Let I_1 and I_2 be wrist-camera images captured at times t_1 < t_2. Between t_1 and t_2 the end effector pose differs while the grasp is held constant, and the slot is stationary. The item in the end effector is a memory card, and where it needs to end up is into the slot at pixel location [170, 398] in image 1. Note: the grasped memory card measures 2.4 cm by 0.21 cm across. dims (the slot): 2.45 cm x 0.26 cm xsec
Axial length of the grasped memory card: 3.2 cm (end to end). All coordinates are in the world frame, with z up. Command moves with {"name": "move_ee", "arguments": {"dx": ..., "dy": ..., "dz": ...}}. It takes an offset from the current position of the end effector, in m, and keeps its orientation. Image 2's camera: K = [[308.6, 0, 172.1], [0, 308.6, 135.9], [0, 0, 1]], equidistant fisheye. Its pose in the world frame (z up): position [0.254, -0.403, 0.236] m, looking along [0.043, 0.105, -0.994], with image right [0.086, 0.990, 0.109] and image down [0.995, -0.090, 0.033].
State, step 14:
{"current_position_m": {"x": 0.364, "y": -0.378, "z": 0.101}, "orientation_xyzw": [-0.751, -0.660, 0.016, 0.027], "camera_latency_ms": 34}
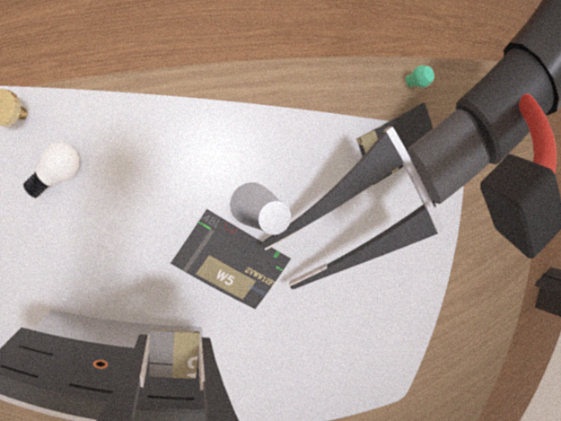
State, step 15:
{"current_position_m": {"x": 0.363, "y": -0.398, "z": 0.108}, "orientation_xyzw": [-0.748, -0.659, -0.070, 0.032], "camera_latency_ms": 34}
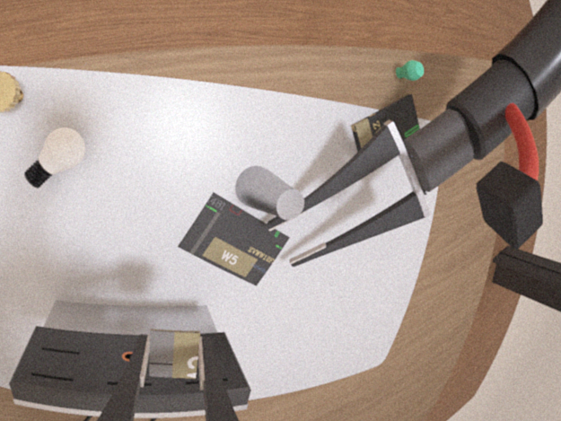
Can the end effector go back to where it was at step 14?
{"name": "move_ee", "arguments": {"dx": 0.001, "dy": 0.020, "dz": -0.007}}
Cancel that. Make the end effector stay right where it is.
{"name": "move_ee", "arguments": {"dx": 0.000, "dy": 0.000, "dz": 0.000}}
